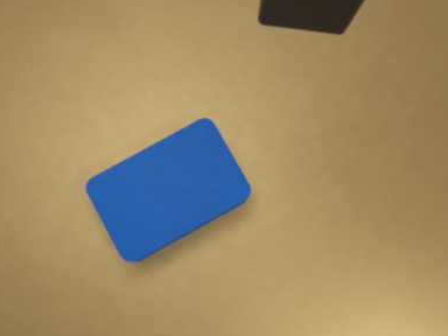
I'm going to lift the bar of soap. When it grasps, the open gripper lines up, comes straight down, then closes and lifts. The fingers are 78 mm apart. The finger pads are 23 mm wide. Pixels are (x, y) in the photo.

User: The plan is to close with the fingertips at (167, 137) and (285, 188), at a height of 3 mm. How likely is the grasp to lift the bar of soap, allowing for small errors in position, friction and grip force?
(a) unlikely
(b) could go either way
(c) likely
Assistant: a
